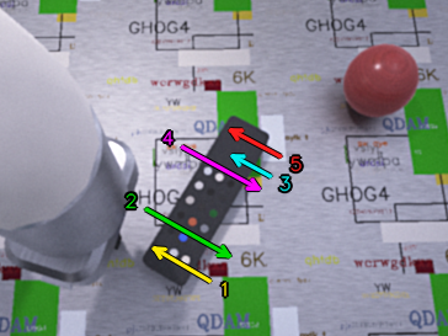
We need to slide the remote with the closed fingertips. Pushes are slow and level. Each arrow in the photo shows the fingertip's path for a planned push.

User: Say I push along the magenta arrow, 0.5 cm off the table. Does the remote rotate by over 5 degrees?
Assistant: Yes.
